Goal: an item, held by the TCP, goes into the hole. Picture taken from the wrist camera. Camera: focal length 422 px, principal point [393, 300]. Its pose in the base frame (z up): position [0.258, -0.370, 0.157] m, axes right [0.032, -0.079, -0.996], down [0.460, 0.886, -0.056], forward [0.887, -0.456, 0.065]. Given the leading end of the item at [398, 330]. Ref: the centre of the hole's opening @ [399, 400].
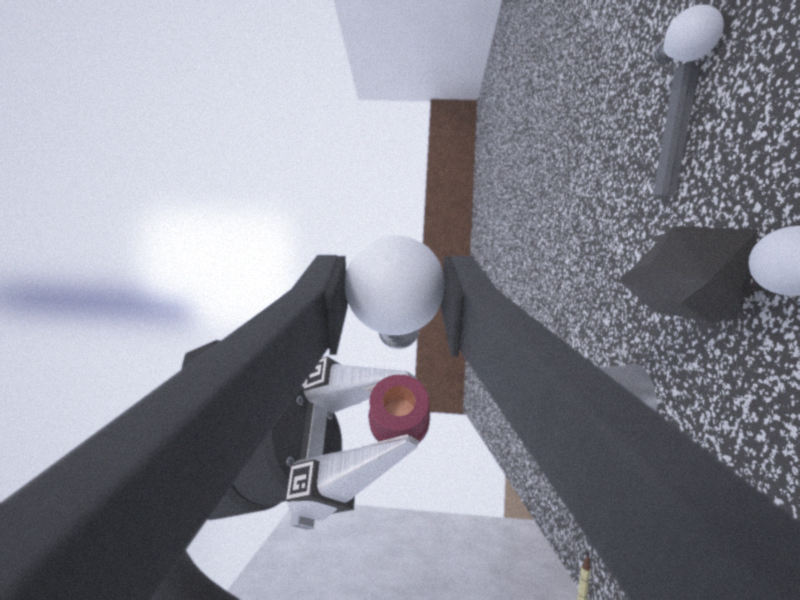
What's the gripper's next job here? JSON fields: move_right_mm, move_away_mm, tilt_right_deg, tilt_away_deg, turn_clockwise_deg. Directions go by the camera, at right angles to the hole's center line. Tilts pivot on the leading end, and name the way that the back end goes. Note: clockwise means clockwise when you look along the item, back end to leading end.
{"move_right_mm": -0.3, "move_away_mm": 7.5, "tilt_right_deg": 2, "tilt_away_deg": 10, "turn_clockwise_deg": 0}

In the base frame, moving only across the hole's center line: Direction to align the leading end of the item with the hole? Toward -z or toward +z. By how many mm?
+z, 1 mm

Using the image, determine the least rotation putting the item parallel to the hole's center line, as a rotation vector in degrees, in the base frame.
[0, -1, 11]

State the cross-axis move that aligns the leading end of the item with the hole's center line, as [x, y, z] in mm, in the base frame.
[1.4, -7.3, 0.9]

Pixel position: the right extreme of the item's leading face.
[418, 330]

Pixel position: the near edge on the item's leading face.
[399, 349]

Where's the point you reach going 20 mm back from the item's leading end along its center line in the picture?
[396, 303]

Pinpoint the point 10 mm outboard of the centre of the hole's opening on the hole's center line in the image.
[398, 391]

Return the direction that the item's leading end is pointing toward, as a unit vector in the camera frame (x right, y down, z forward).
[0.05, 0.47, 0.88]

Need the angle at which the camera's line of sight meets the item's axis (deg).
24°

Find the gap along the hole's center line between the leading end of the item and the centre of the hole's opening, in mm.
69 mm

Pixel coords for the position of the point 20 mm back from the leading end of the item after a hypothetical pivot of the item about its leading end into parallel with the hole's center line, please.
[398, 292]

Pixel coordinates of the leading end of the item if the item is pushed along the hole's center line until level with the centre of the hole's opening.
[399, 415]
